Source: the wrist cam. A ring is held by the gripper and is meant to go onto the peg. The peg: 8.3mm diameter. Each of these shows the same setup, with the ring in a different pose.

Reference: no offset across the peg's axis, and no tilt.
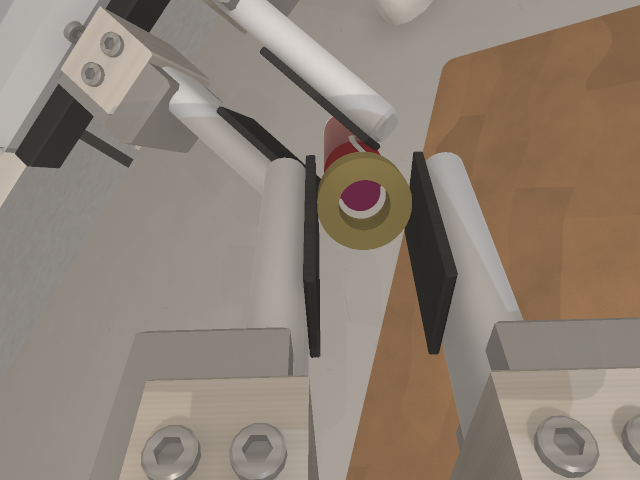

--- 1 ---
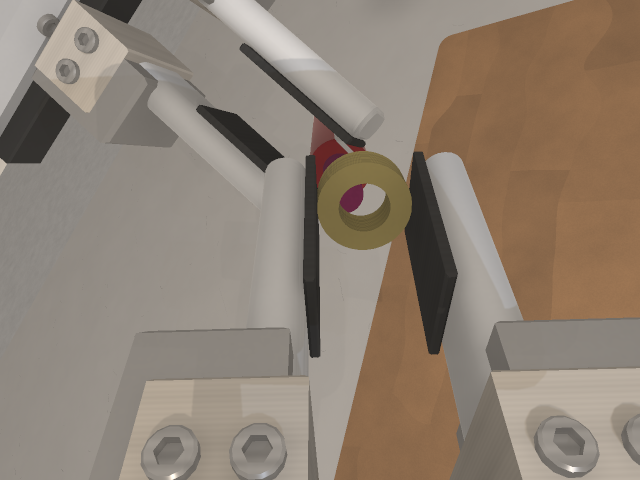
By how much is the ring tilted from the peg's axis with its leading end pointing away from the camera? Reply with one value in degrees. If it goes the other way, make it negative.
-4
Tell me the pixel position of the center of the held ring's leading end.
(361, 193)

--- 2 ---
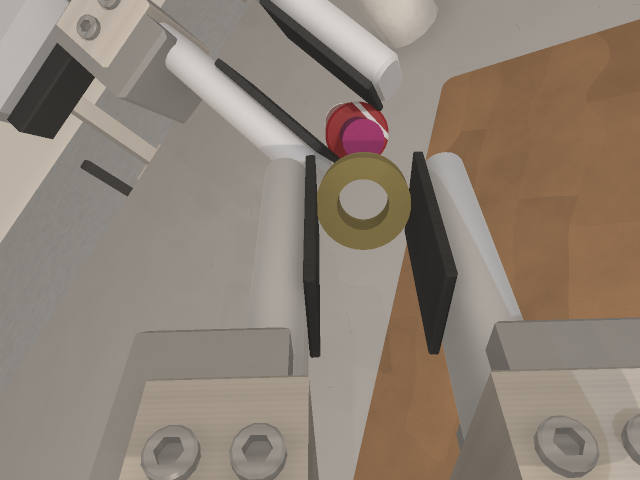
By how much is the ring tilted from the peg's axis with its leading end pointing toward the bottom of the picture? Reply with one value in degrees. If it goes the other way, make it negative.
-2
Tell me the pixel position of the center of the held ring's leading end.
(363, 196)

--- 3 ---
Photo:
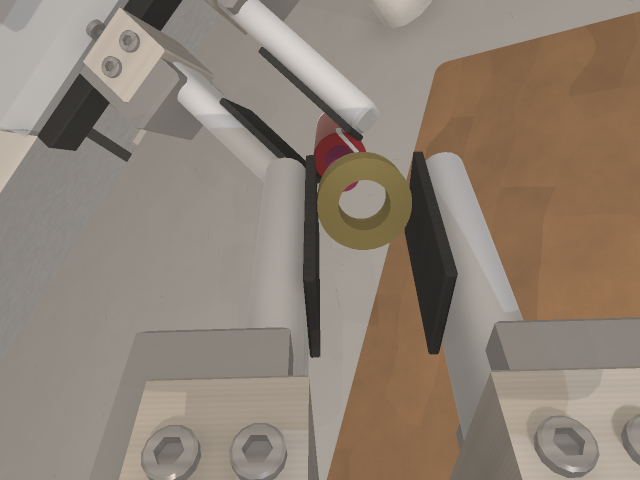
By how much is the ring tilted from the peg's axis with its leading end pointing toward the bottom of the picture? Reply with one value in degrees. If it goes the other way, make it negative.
0
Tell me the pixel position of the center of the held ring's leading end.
(361, 195)

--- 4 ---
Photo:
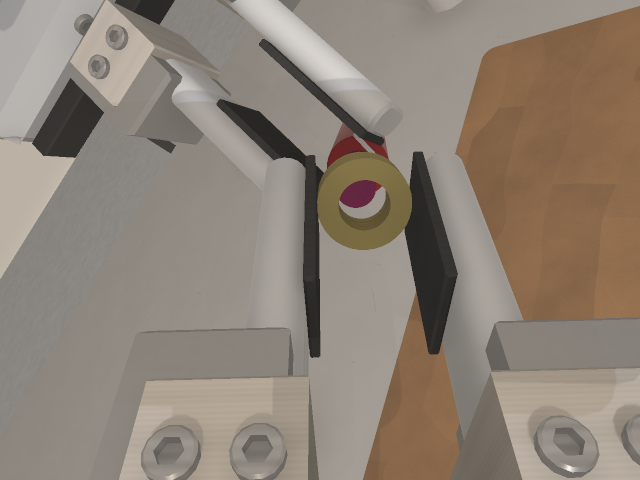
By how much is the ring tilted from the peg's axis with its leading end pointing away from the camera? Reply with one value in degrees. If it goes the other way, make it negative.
+1
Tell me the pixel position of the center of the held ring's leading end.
(361, 195)

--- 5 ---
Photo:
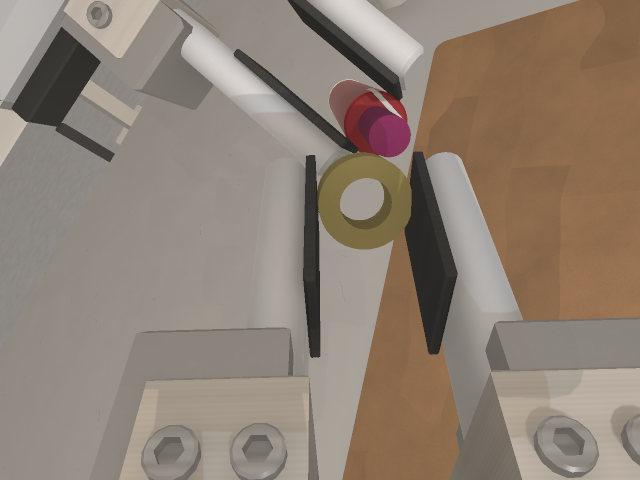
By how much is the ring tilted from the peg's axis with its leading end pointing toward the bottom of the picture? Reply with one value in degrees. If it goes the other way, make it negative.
+4
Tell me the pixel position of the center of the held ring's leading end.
(360, 196)

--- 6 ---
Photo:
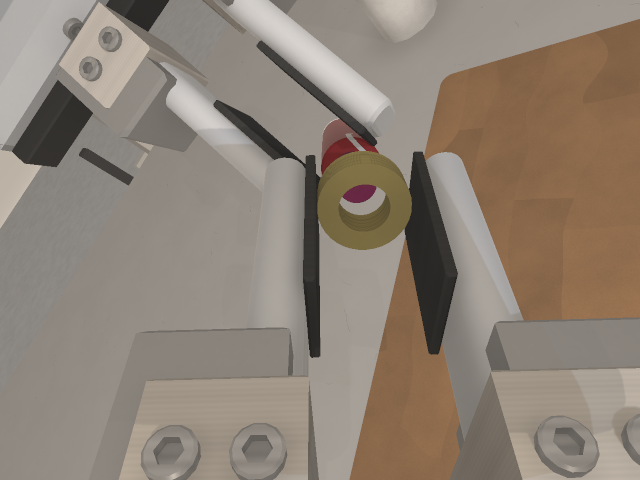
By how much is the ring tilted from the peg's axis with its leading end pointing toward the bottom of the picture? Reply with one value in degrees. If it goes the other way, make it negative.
-11
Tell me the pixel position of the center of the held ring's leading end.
(361, 193)

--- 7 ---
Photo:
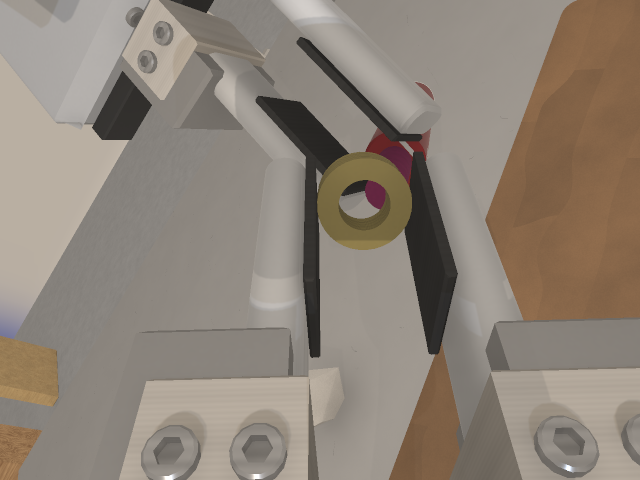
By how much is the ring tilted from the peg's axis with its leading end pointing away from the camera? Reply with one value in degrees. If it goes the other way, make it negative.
+10
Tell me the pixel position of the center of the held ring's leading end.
(361, 195)
